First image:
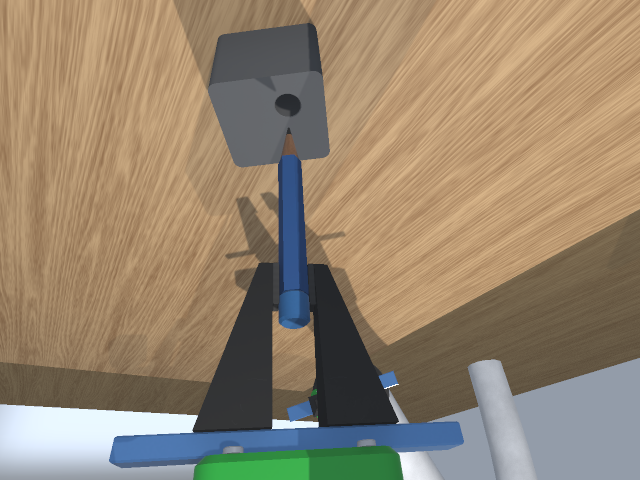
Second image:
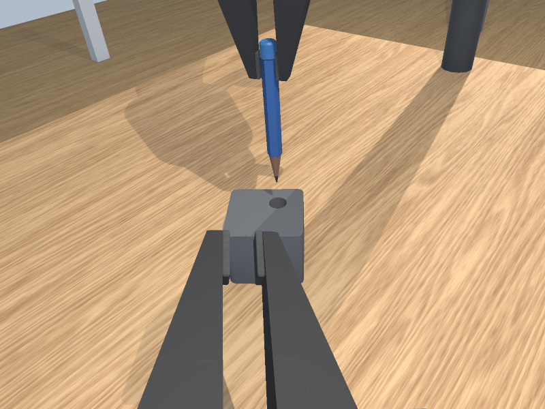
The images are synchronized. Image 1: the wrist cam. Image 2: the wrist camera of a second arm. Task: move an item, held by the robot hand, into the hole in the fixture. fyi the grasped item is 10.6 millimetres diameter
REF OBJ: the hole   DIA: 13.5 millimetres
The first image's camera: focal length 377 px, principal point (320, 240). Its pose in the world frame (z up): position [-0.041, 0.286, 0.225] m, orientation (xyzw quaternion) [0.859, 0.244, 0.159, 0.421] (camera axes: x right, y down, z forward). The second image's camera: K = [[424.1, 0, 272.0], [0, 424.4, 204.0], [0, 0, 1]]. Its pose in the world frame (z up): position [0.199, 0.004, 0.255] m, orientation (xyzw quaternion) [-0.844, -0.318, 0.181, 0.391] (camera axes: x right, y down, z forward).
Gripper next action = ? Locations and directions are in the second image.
It's lined up and straight, so guide it straight in.

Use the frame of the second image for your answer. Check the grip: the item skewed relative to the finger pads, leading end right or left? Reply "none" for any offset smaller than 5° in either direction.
none

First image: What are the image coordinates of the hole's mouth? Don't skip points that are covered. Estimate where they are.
(287, 105)

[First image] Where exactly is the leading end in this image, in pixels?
(288, 128)

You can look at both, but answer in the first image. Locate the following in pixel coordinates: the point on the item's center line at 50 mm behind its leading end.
(290, 204)

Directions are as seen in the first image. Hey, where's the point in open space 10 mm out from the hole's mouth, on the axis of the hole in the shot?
(288, 117)

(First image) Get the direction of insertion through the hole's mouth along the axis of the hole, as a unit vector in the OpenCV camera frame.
[-0.07, -0.80, 0.59]

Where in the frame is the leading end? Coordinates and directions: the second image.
(276, 181)

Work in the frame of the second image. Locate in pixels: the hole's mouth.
(277, 202)

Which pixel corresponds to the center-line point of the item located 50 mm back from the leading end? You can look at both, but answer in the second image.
(272, 121)

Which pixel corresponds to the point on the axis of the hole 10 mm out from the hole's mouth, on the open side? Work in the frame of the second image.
(277, 192)

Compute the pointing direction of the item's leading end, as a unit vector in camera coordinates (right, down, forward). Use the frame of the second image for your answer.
[0.06, 0.78, 0.63]

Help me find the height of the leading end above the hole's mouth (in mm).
19.3 mm

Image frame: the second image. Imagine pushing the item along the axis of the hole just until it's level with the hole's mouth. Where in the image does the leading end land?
(278, 202)

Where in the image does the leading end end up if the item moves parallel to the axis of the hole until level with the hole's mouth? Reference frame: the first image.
(288, 105)
